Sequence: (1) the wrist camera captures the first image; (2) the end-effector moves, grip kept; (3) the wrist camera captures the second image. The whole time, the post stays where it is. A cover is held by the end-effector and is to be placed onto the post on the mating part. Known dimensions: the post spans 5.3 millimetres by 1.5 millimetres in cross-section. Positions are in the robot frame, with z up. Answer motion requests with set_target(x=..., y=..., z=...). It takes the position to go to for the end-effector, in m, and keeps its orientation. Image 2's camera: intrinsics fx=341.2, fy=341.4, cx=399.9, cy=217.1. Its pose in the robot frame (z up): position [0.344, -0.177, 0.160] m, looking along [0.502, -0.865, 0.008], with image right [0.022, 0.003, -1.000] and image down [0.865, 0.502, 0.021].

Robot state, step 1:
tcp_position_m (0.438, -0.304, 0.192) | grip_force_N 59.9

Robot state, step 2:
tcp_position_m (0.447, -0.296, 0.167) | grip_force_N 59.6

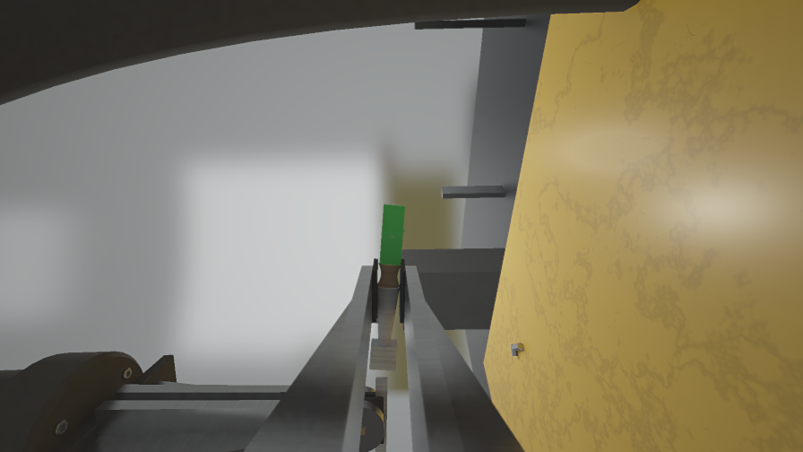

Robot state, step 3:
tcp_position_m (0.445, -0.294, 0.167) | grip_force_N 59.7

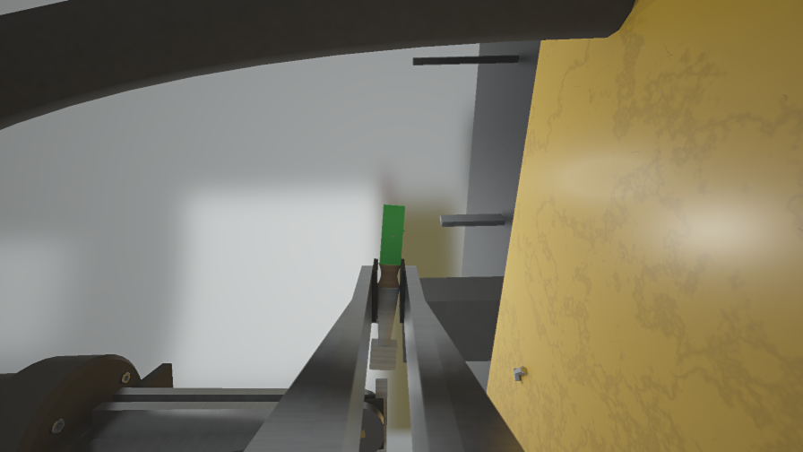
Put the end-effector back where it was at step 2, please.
set_target(x=0.447, y=-0.296, z=0.167)
